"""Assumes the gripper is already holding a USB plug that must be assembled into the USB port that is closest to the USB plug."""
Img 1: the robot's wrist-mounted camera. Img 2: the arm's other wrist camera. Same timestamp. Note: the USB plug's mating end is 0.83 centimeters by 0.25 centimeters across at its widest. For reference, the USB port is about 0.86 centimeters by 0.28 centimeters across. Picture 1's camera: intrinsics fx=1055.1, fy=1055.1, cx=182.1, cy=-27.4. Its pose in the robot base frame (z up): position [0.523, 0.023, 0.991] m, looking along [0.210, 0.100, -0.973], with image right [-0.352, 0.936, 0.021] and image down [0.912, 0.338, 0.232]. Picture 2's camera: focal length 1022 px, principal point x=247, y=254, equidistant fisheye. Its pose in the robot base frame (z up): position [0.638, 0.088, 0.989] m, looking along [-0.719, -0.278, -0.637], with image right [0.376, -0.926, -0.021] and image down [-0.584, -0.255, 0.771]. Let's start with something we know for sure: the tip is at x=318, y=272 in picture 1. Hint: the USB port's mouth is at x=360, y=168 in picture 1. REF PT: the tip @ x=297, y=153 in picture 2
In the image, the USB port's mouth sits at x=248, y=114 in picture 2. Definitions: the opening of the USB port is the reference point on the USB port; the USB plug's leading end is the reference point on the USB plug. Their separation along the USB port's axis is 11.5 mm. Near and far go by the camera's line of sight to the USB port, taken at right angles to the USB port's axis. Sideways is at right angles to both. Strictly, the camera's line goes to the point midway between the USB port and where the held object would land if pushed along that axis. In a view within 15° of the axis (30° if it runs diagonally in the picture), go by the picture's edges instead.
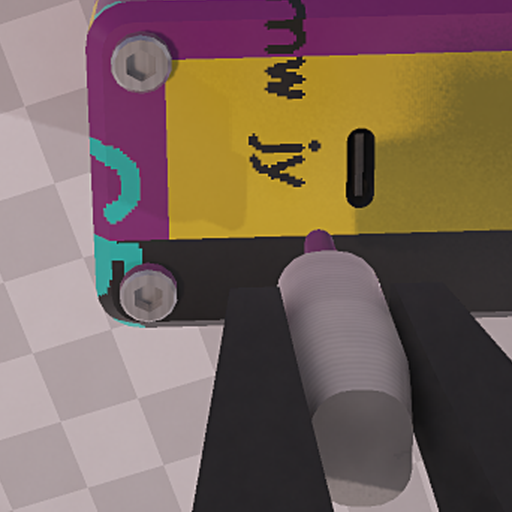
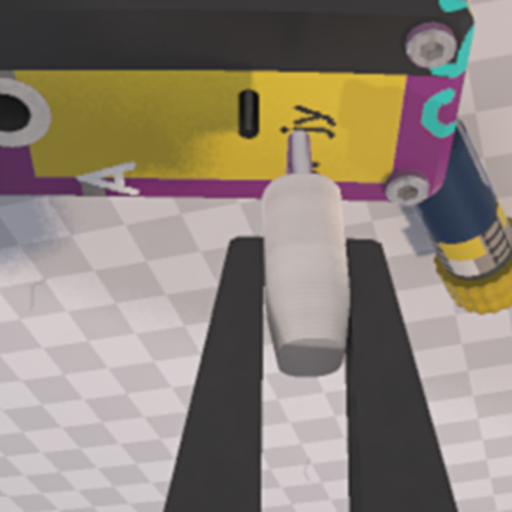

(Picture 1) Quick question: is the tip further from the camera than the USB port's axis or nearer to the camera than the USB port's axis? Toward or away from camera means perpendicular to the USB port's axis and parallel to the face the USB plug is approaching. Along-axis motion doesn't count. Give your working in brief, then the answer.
Picture 1: tip at x=318, y=272, USB port at x=360, y=168
Picture 2: tip at x=297, y=153, USB port at x=248, y=114
Let g be the gap along the axis, d the offset away from picture 1's camera, and s the offset to the right in picture 1
s ≈ -7.1 mm
In picture 1 it looks 6.9 mm out along the axis: 0.44 g + 0.9 d + 0.07 s = 6.9
In picture 2 it looks 4.2 mm out along the axis: 0.68 g - 0.69 d + 0.25 s = 4.2
Solving: g = 11.4 mm, d = 2.6 mm
So: Further
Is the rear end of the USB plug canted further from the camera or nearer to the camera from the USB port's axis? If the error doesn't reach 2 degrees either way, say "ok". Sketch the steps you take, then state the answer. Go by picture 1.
If it were straight, the USB plug would be seen about 30° from end-on
It's seen about 25° from end-on
Its rear end leans 30 - 25 = 5° nearer to the camera, so its tip points further from the camera
So: Nearer
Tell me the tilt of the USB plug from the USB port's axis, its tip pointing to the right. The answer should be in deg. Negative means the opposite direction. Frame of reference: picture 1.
1
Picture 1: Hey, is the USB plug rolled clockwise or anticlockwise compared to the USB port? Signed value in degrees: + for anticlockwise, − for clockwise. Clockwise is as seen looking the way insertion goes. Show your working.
Across its tip, its midline runs from x=304, y=272 to x=332, y=272
Matched to the USB port, that would run from x=304, y=272 to x=332, y=272
So it's rolled about 0°
So: 0
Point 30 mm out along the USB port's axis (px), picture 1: x=437, y=340
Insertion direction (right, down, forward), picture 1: [-0.02, -0.23, 0.97]
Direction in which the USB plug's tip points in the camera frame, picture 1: [0.02, -0.15, 0.99]
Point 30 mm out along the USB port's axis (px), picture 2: x=243, y=306
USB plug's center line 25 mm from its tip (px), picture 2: x=309, y=343
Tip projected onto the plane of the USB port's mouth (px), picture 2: x=296, y=87
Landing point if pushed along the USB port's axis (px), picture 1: x=301, y=213
